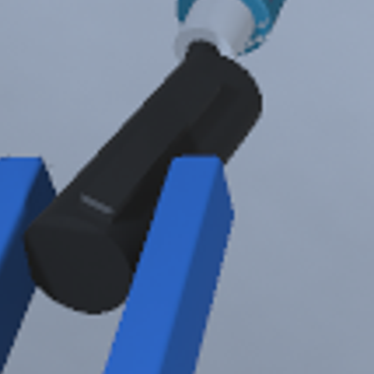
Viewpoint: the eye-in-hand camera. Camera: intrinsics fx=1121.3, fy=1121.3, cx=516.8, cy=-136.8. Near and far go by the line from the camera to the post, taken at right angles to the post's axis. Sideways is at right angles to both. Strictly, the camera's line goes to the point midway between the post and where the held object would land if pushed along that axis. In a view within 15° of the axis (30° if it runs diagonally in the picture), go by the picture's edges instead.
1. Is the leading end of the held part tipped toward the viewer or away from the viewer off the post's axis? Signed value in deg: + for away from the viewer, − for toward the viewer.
+3

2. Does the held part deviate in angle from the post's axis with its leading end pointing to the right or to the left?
Right

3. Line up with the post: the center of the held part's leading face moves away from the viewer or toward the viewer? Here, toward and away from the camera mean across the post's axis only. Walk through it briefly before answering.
Leading end at (217,94), post at (190,77)
Gap along the axis ≈ 4.0 mm
Pushed straight on, it lands at (225,78)
Its miss has a component of 14.7 px toward the viewer
Scale that way ≈ 4.53 px/mm
Offset = 14.7 / 4.53 = 3.2 mm
Answer: Away

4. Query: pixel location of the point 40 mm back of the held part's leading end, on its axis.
(78,262)

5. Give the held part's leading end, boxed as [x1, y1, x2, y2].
[173, 52, 263, 135]

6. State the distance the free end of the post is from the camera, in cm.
19.6 cm

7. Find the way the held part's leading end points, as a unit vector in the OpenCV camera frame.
[0.21, -0.36, 0.91]
